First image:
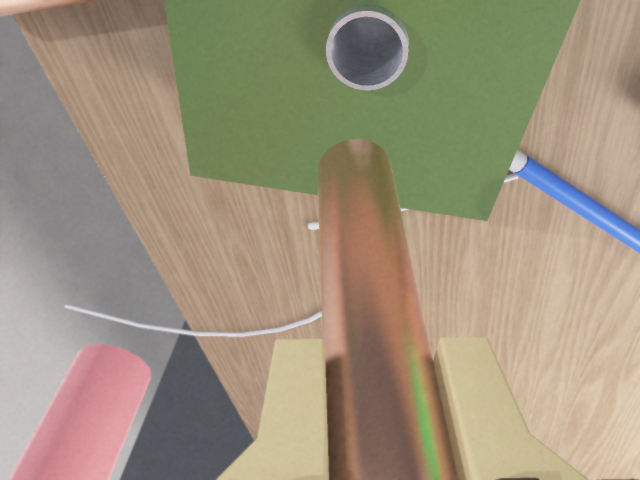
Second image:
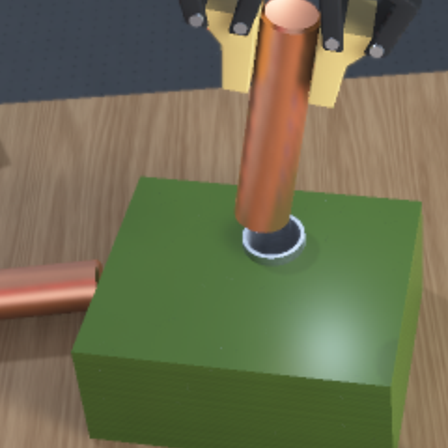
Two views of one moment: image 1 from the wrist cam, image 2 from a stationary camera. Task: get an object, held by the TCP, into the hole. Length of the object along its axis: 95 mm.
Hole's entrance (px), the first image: [366, 52]
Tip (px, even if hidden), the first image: [353, 168]
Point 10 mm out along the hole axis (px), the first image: [363, 68]
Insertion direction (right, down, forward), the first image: [0.15, -0.71, 0.69]
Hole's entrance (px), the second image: [273, 234]
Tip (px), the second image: [261, 215]
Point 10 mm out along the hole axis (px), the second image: [271, 216]
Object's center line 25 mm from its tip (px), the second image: [269, 165]
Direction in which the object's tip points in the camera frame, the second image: [-0.14, 0.83, 0.53]
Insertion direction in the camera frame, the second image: [0.04, 0.82, 0.57]
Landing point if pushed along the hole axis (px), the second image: [267, 272]
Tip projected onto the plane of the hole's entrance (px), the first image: [364, 111]

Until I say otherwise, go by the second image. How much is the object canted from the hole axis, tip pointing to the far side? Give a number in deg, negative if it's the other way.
-1

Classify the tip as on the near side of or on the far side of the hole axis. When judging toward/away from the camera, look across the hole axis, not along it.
Near side

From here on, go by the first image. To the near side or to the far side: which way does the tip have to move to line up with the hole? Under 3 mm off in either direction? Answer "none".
Near side

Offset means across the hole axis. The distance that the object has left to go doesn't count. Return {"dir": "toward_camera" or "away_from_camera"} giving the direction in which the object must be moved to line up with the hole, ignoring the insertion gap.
{"dir": "toward_camera"}
